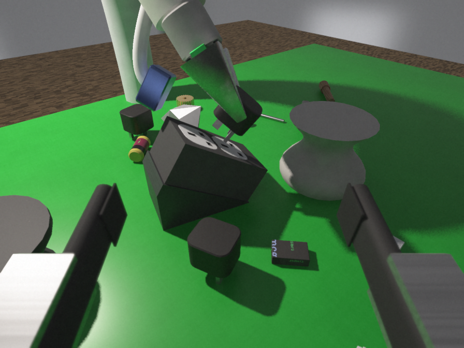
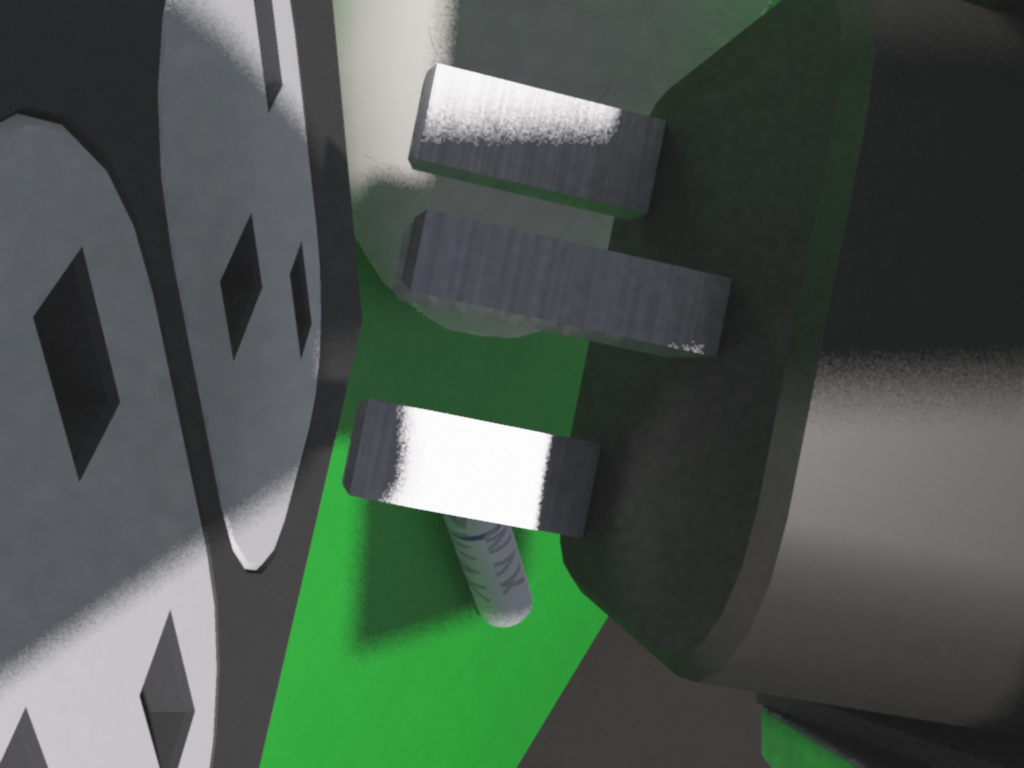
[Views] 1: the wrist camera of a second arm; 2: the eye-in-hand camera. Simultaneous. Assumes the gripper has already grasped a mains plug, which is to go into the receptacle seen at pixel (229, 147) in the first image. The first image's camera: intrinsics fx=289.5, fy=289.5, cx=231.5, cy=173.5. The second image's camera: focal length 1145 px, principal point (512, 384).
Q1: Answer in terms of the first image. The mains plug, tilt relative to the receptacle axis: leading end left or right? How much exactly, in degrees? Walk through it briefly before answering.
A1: Leading end at (220, 131)
30 mm back along its center line: (237, 111)
If it were straight, that would be at (233, 107)
The difference has a component of 5.2 px right
At about 0.94 px/mm, that's 5.2 / 0.94 = 5.5 mm
Its back end leans asin(5.5 / 30) = 11° that way, so its leading end points left
So: 11° left

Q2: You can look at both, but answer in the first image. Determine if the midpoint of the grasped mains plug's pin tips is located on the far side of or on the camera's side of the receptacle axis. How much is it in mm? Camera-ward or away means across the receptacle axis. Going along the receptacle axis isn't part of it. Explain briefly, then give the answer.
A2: The first image: leading end at (220, 131), receptacle at (229, 147)
The second image: leading end at (393, 267), receptacle at (263, 234)
Let g be the gap along the axis, d the offset away from the first image's camera, and s the offset to the right in the first image
s ≈ -18.1 mm
In the first image it looks 9.9 mm out along the axis: 0.97 g + 0.25 d + 0.01 s = 9.9
In the second image it looks 1.9 mm across the axis (down is positive): -0.99 d + 0.16 s = 1.9
Solving: g = 11.6 mm, d = -4.8 mm
So: 4.8 mm to the camera's side

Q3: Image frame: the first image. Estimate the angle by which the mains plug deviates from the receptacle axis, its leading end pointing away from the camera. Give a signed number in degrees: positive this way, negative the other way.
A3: 11

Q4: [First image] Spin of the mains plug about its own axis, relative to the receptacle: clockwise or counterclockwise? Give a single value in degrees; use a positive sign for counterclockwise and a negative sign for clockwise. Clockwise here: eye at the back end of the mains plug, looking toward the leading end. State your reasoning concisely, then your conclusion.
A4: Across its leading end, its midline runs from (212, 124) to (228, 138)
Matched to the receptacle, that would run from (212, 128) to (228, 135)
So it's rolled about 34° clockwise
So: -34
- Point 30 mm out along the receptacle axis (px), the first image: (243, 124)
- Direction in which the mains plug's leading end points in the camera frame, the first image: [-0.62, 0.62, 0.48]
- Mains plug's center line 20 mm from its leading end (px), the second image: (718, 338)
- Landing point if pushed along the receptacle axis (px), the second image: (191, 267)
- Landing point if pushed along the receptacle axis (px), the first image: (215, 140)
